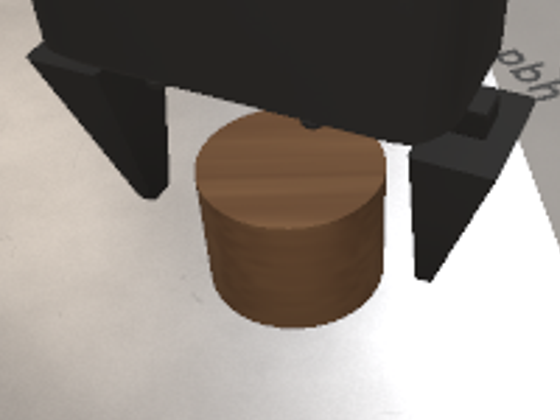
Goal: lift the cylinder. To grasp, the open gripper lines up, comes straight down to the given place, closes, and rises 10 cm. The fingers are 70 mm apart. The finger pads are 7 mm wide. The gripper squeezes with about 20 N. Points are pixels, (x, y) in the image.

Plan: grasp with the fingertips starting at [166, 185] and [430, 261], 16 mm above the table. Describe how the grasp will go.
It's held firmly, and lifts cleanly.
